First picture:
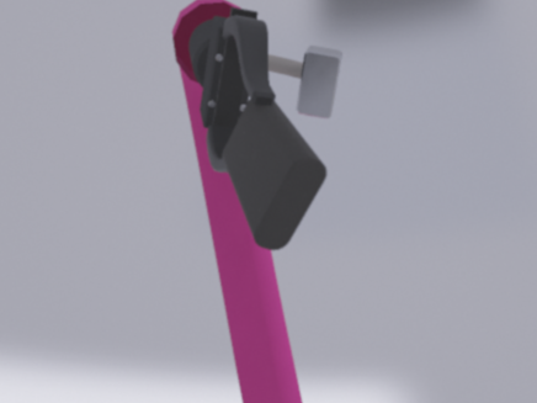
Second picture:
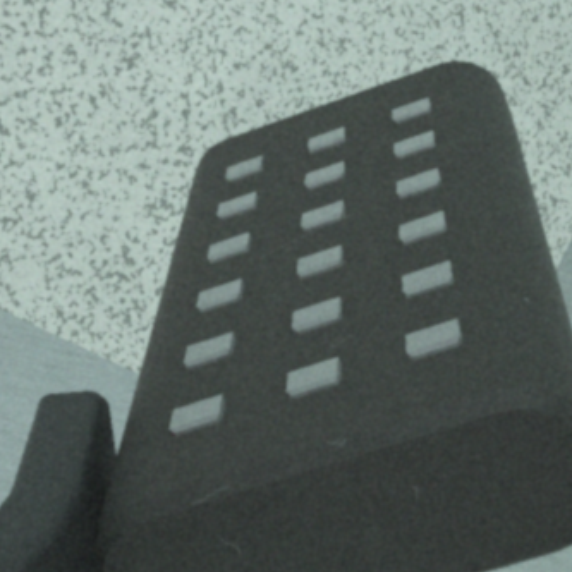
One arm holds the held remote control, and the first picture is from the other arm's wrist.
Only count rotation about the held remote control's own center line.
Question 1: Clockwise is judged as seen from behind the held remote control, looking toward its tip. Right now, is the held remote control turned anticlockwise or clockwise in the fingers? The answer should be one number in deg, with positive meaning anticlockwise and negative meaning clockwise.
17.1
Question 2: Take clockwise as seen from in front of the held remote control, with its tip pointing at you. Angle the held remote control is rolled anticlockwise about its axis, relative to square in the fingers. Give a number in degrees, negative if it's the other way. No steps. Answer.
-17.1
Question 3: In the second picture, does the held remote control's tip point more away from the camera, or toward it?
Away
